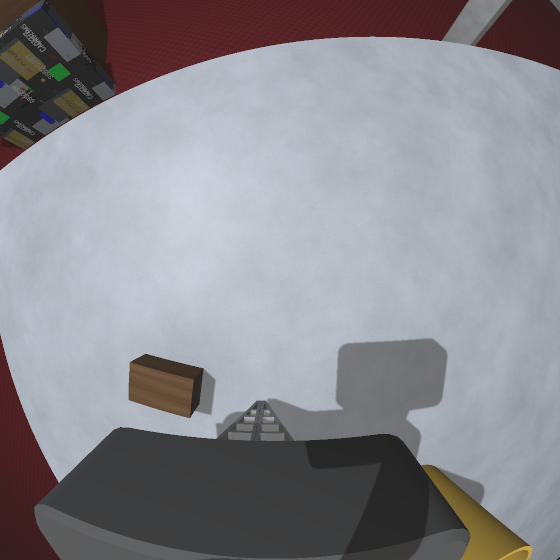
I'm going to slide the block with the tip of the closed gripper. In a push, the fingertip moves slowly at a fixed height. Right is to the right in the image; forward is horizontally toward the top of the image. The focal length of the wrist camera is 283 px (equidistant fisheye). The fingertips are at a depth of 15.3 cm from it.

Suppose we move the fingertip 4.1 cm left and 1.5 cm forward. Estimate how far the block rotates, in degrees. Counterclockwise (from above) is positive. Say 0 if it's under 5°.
11

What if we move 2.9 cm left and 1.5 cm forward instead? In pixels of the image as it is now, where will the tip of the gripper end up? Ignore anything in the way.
[212, 384]

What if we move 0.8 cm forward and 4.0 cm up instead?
[256, 431]
